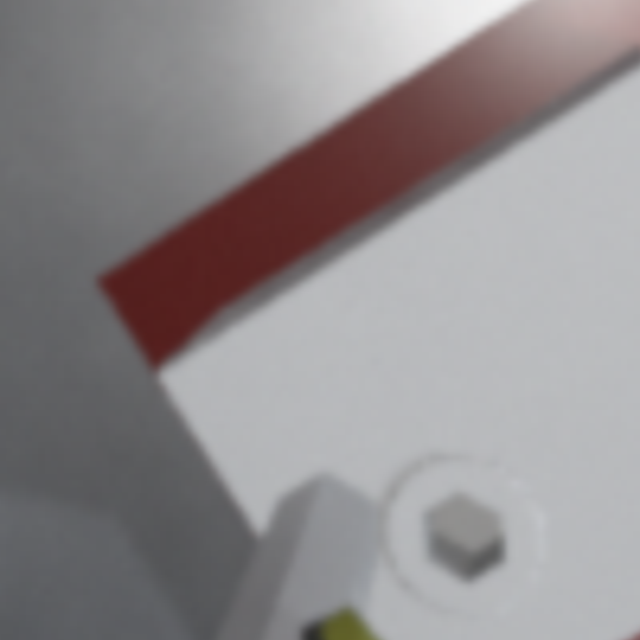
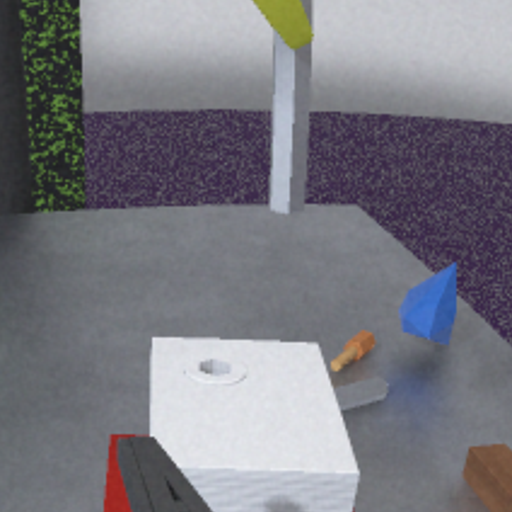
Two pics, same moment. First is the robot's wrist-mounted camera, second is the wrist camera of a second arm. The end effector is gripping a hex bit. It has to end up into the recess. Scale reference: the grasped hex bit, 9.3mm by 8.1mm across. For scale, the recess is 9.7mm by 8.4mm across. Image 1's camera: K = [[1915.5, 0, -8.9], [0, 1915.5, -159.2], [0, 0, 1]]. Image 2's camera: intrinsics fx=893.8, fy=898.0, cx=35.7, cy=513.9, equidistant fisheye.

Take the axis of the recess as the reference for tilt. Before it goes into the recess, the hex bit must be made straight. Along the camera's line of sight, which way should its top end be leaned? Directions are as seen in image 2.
Away from the camera

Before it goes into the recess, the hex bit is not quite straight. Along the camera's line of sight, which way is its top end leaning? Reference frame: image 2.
Toward the camera

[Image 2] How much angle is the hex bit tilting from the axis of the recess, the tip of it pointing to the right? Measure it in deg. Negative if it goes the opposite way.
1
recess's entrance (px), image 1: (463, 537)
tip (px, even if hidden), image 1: (328, 524)
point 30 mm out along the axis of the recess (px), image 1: (443, 633)
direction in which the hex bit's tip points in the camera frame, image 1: [0.26, 0.06, 0.96]
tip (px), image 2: (286, 208)
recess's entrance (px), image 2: (215, 367)
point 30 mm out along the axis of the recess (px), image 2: (221, 259)
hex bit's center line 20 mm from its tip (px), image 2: (290, 128)
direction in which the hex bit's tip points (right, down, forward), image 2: [0.07, 0.77, 0.63]
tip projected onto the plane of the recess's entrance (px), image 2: (272, 370)
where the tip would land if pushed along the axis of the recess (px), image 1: (381, 408)

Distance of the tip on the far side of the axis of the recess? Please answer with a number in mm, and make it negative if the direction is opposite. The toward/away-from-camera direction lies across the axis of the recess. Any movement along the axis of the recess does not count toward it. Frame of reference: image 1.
-10

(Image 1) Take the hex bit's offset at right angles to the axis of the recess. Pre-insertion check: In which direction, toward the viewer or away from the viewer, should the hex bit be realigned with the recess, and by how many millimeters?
Away from the viewer, 10 mm
